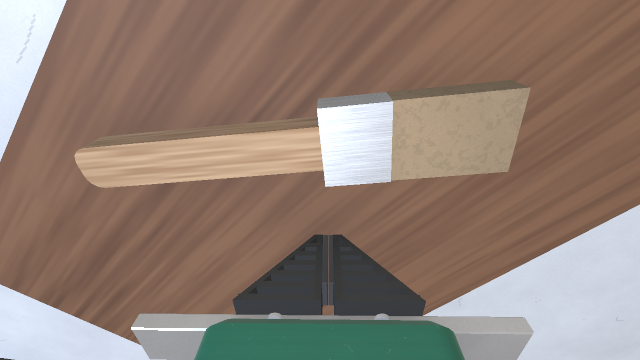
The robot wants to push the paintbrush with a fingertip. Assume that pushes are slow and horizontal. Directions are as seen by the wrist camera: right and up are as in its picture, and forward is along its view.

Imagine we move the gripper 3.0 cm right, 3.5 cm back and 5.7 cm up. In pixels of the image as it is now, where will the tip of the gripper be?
(412, 114)

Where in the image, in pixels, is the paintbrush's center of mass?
(314, 144)

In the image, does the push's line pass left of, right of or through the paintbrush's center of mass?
Right of it

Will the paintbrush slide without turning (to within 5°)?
No.

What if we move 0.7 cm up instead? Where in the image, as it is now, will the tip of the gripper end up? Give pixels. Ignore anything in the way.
(328, 231)

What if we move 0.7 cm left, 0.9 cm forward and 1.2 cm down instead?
(313, 264)
